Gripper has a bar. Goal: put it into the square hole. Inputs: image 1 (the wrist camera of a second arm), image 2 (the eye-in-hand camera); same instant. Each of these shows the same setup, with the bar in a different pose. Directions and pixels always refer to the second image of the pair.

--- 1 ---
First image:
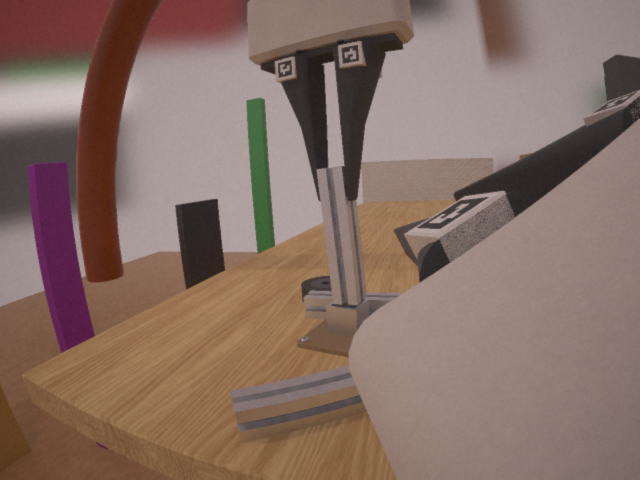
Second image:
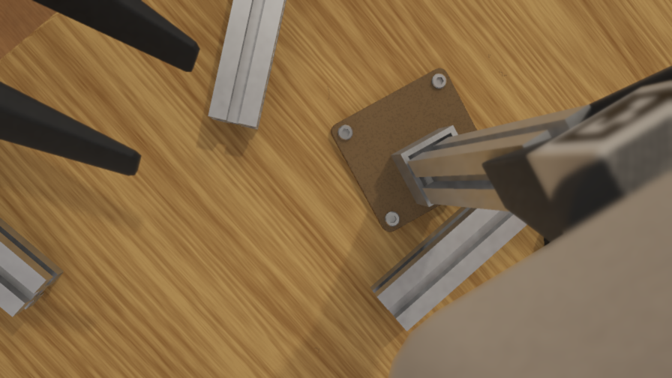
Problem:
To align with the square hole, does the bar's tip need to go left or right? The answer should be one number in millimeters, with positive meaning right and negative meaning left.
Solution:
1.1
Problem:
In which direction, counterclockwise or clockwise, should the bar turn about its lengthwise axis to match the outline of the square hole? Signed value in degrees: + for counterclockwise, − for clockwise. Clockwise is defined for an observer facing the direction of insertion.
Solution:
-1.3
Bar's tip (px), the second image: (439,170)
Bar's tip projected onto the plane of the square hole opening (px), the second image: (438,170)
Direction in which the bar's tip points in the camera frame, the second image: [-0.15, -0.01, 0.99]

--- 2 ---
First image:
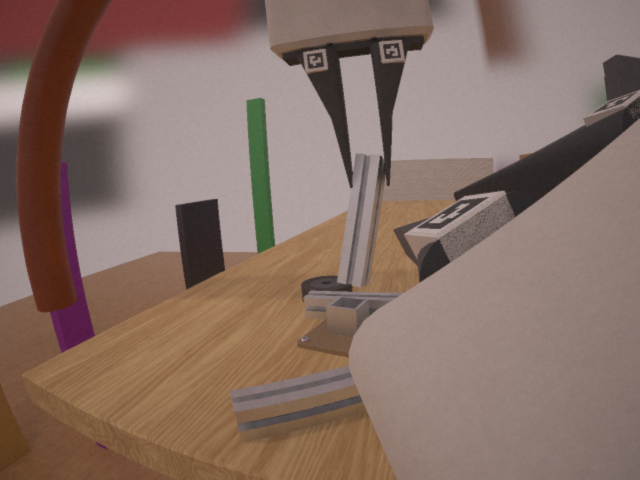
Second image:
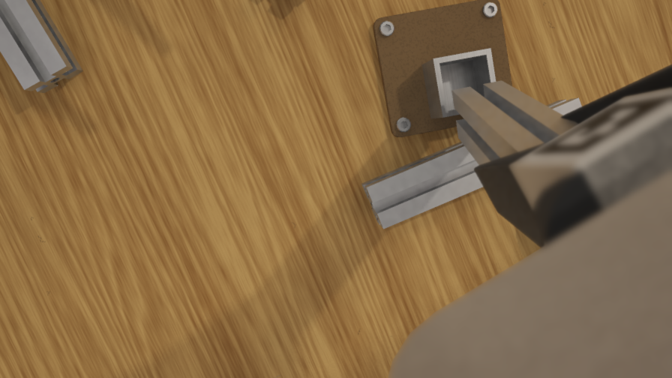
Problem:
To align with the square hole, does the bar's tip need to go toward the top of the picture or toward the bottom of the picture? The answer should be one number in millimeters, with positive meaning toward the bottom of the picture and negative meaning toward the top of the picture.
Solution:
-11.8
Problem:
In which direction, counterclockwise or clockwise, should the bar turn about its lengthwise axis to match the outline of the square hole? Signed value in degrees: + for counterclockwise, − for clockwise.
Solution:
-1.0
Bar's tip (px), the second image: (479,109)
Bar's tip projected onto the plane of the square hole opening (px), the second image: (470,110)
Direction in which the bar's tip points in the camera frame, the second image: [0.02, -0.32, 0.95]

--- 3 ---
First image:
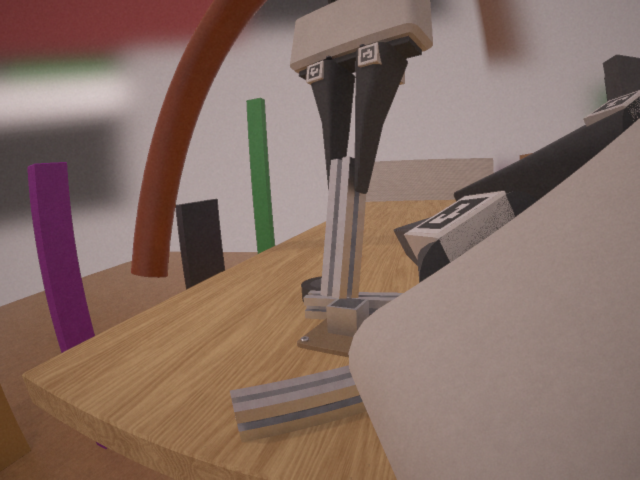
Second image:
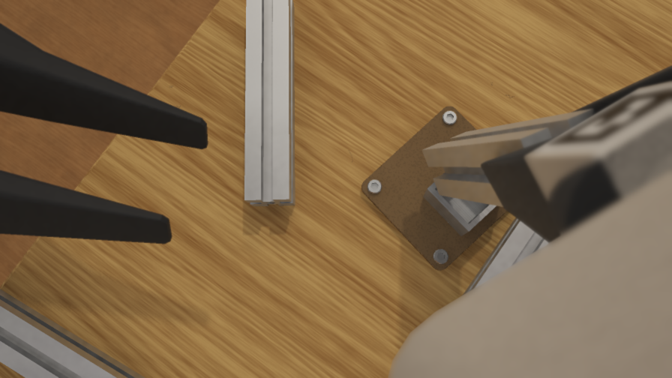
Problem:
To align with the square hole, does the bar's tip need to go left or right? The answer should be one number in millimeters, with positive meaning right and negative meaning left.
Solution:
7.8
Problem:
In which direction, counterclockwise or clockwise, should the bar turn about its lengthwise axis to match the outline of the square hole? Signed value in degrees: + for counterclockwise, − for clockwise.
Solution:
20.1
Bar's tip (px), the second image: (452,163)
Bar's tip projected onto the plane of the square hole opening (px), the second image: (450,167)
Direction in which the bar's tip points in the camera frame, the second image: [-0.09, -0.05, 0.99]
